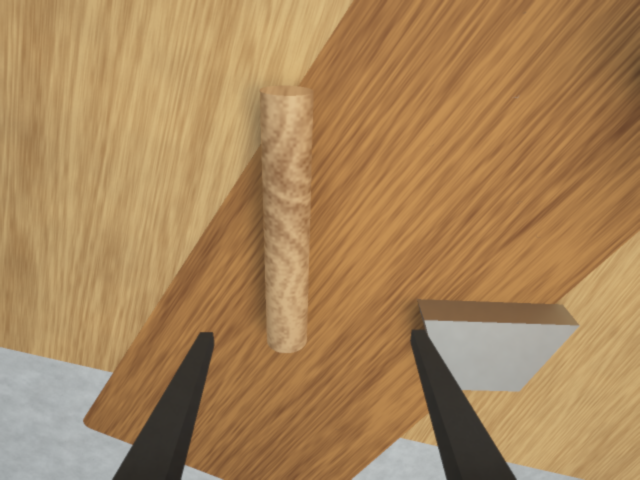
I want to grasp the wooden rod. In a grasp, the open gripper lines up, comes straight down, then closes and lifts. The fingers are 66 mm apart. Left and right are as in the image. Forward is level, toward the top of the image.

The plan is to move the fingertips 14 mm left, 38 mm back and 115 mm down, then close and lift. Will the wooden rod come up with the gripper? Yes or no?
Yes

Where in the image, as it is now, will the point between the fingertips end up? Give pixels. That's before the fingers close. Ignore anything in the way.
(288, 257)

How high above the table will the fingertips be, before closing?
7 mm

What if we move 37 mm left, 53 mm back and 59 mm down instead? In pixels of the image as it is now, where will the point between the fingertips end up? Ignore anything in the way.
(239, 341)

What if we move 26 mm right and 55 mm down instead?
(369, 252)

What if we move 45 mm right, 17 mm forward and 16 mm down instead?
(440, 266)

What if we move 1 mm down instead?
(312, 335)

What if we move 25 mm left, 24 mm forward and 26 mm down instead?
(242, 236)

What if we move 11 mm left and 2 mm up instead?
(278, 340)
